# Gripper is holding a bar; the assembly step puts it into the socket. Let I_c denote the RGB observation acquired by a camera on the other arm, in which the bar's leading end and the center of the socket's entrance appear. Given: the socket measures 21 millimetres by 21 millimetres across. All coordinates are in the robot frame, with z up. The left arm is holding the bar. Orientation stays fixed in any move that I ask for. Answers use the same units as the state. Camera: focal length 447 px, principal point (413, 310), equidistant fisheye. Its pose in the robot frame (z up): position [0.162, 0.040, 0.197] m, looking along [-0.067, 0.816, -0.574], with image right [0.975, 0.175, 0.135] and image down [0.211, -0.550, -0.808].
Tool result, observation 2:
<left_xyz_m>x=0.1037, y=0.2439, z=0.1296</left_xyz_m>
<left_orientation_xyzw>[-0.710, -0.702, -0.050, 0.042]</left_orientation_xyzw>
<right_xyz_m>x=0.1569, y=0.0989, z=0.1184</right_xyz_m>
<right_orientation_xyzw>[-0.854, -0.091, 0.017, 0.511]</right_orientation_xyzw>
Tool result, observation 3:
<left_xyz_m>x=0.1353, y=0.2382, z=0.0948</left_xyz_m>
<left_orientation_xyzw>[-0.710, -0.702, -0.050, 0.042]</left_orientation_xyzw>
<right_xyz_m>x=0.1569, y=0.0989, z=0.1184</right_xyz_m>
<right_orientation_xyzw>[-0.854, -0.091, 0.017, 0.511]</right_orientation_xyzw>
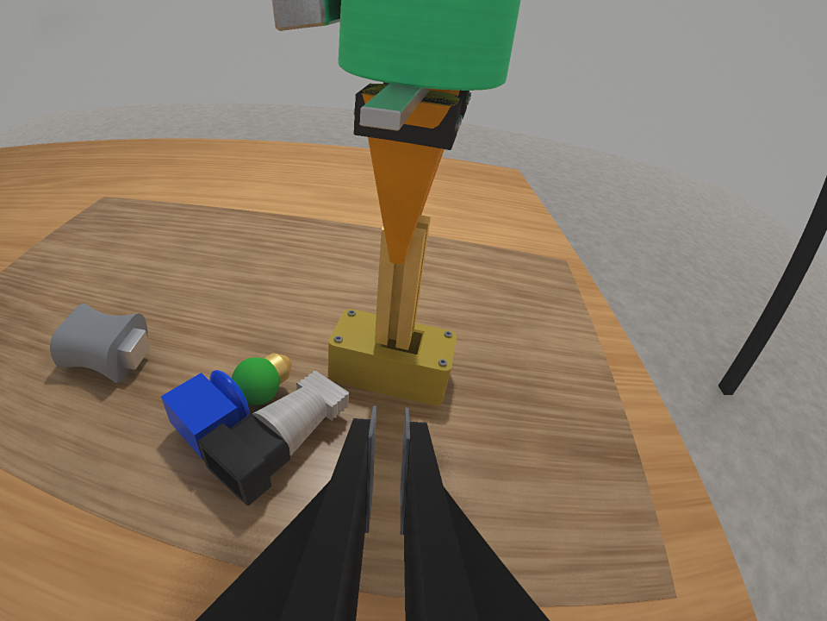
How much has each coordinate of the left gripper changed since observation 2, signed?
x=0.0316, y=-0.0057, z=-0.0348
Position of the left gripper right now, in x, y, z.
x=0.1353, y=0.2382, z=0.0948
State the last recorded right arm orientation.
[-0.854, -0.091, 0.017, 0.511]
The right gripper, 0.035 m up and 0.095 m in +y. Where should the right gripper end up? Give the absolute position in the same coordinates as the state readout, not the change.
x=0.1569, y=0.1939, z=0.1534
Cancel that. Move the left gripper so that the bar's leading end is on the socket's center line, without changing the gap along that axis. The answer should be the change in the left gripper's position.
x=0.0048, y=0.0017, z=0.0000
